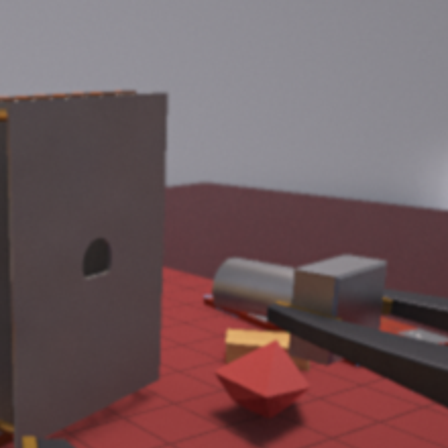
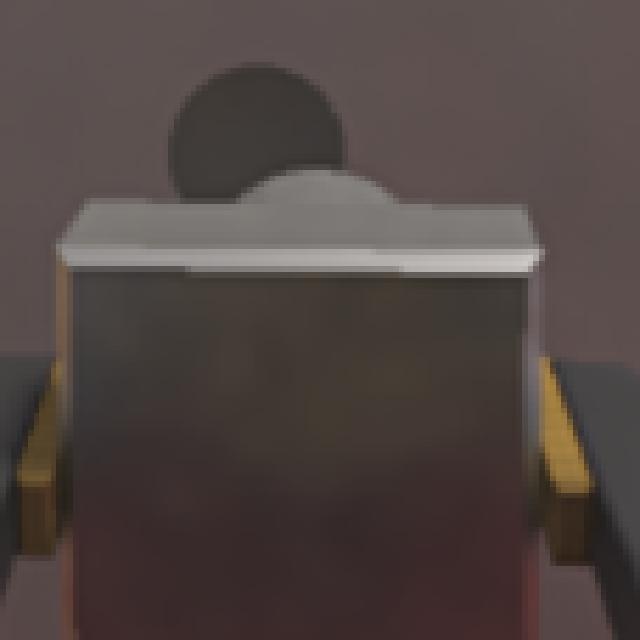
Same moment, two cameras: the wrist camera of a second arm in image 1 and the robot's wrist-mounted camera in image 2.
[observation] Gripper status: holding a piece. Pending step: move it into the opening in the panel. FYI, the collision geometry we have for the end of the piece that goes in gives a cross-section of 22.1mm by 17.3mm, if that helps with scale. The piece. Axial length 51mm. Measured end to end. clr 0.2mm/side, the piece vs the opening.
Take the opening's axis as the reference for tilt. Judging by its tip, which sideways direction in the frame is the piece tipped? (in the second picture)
Right
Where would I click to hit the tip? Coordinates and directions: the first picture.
[230, 285]
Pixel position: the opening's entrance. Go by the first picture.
[97, 262]
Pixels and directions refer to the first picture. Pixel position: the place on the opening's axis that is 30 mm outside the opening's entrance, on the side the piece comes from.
[155, 271]
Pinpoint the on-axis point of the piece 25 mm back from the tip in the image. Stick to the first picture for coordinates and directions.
[288, 298]
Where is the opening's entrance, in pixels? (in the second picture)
[257, 154]
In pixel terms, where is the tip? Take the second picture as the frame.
[317, 291]
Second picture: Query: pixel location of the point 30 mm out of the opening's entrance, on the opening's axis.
[283, 205]
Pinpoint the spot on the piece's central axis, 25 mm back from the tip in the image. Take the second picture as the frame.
[309, 372]
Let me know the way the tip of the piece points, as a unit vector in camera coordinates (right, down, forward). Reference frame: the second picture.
[0.09, -0.08, 0.99]
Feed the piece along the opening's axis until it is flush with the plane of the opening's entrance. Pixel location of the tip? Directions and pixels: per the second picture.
[252, 159]
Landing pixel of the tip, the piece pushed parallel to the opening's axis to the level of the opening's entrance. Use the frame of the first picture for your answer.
[96, 263]
